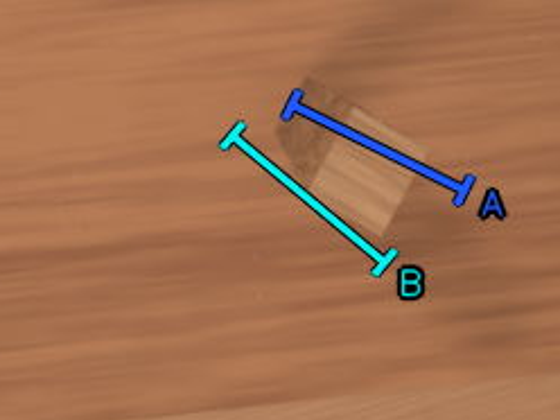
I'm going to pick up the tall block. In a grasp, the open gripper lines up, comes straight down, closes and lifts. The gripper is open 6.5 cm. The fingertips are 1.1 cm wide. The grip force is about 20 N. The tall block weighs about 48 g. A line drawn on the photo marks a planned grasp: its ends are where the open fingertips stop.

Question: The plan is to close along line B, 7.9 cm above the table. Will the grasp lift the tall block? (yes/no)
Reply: no
